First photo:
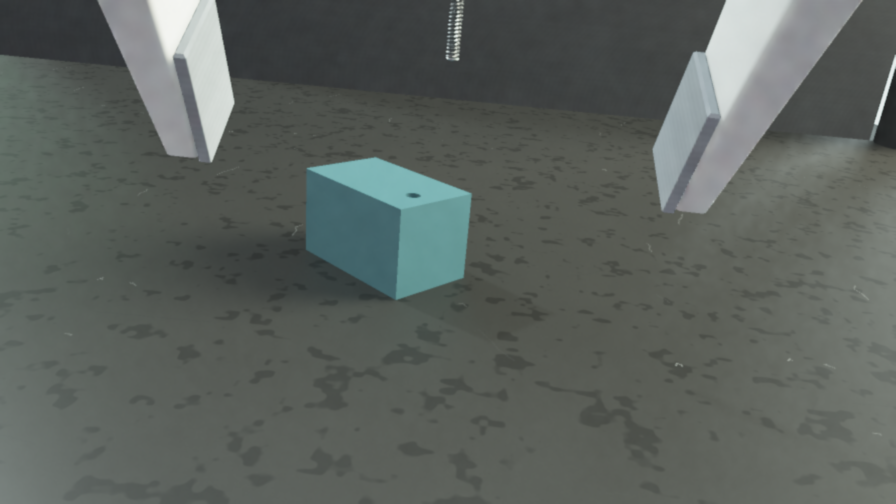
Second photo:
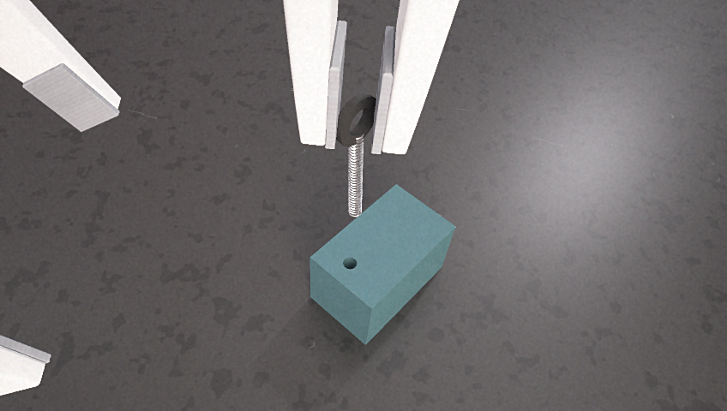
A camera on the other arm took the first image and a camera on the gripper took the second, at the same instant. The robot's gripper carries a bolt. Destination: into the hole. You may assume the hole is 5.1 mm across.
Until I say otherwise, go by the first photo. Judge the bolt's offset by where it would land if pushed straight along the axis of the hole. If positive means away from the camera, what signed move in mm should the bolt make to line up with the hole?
+1.3 mm

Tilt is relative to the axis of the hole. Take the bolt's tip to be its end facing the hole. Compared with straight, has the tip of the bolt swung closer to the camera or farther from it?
farther

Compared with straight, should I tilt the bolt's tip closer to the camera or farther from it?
Closer to the camera.

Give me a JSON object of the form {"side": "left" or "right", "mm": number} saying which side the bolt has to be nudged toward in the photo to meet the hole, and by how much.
{"side": "left", "mm": 8.9}

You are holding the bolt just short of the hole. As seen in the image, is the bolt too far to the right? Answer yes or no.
Yes
